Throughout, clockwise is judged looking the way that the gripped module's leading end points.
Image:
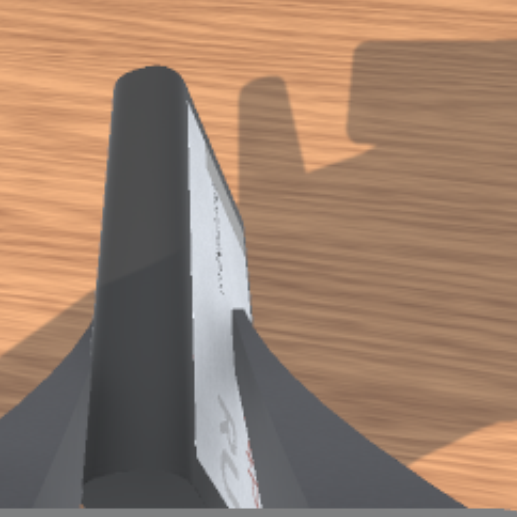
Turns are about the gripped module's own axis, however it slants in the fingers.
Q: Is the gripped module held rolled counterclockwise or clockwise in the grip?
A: Counterclockwise

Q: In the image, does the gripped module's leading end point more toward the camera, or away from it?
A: Away
